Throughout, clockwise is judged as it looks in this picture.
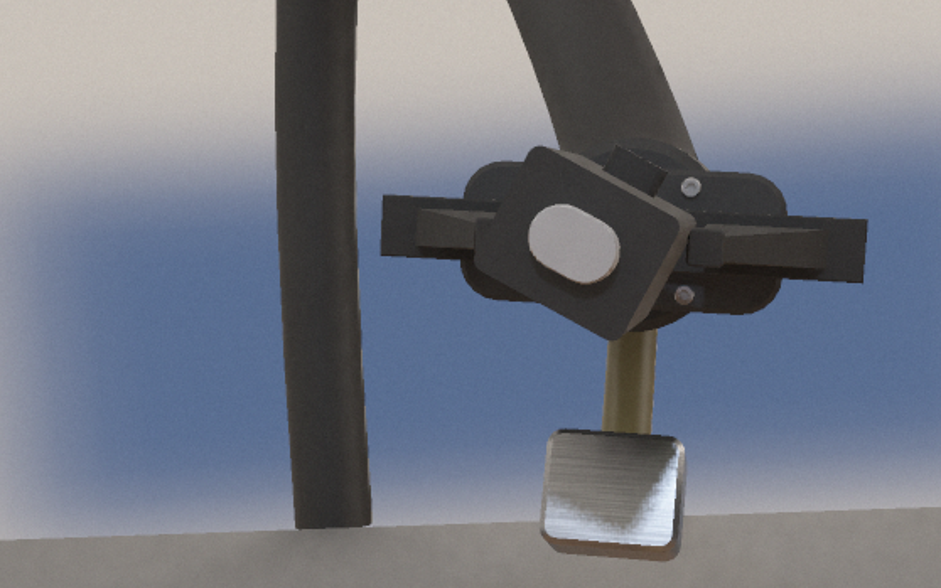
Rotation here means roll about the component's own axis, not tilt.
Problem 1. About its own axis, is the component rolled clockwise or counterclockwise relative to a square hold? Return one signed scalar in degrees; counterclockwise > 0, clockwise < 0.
-25
